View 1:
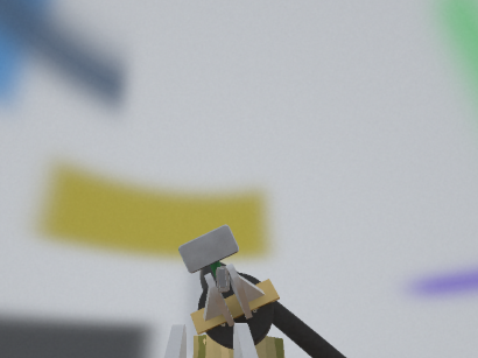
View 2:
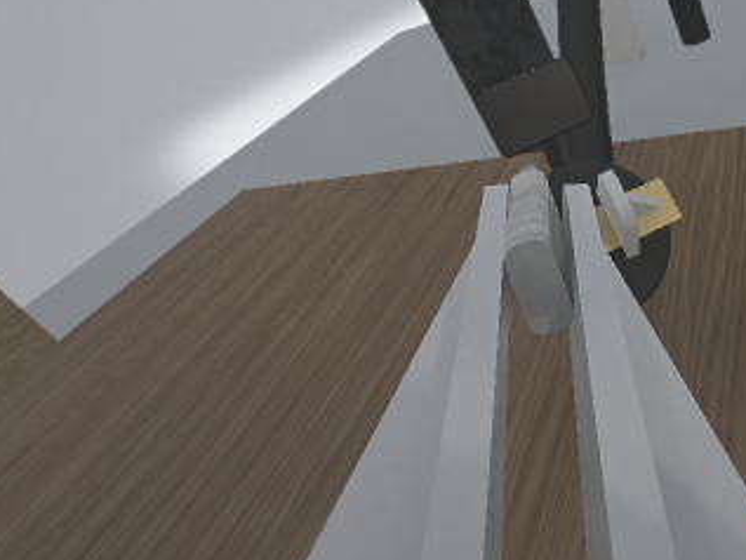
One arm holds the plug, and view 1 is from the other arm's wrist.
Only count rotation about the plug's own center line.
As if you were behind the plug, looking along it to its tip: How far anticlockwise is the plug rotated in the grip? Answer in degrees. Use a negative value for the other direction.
19
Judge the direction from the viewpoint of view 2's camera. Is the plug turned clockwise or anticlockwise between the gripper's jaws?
Anticlockwise
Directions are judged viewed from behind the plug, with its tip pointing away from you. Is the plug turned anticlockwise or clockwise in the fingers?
Anticlockwise
